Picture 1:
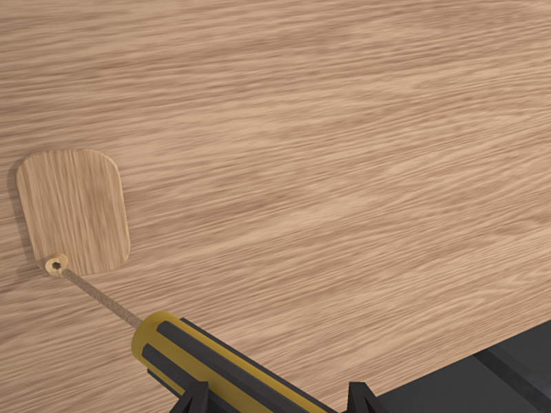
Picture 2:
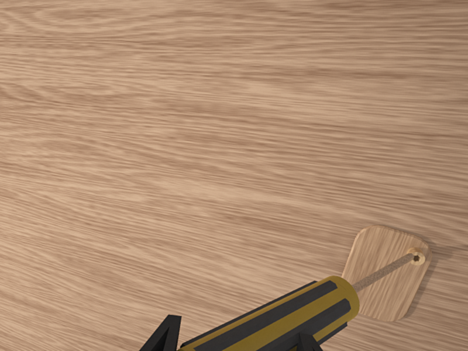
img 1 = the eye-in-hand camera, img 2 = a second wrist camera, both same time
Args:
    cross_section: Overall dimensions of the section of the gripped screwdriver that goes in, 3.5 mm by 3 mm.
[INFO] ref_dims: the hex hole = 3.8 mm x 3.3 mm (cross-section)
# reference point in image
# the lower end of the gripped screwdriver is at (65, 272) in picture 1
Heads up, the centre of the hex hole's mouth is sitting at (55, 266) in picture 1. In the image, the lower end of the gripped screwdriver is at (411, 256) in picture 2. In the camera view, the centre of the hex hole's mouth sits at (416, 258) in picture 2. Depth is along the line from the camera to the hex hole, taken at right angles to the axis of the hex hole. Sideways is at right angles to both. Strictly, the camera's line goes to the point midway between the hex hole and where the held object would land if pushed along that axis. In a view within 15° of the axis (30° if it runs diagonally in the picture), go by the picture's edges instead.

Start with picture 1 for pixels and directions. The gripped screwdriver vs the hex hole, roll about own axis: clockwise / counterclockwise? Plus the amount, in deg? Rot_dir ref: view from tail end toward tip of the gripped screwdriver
Can't tell exactly from this view: somewhere between 12.0° clockwise and 19.0° counterclockwise. I'd look again from closer, or from another side.
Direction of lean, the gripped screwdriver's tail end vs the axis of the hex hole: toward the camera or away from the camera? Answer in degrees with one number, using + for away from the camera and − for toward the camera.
-15.6
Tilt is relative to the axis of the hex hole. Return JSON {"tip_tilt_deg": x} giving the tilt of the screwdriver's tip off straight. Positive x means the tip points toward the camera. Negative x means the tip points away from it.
{"tip_tilt_deg": -15.6}
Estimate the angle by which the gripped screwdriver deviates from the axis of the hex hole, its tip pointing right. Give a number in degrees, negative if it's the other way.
-27.8
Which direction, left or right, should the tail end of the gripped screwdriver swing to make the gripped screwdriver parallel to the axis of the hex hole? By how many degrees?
left, 27.8°
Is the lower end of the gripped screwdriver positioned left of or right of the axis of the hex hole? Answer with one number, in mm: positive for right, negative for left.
4.3
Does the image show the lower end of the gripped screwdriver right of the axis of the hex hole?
yes
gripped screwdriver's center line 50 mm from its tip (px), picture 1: (129, 317)
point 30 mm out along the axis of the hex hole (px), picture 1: (39, 305)
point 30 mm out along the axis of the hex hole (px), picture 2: (429, 293)
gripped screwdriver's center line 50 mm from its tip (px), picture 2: (359, 285)
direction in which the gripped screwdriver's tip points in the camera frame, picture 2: [0.78, -0.08, 0.63]
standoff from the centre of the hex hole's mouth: 3.1 mm
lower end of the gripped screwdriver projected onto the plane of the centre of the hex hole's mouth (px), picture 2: (410, 253)
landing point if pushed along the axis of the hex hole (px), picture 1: (66, 268)
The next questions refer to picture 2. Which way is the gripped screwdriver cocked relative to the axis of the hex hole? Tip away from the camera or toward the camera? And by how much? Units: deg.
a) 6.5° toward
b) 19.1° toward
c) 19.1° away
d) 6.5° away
c
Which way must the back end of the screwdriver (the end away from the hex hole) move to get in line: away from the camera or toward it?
Away from the camera
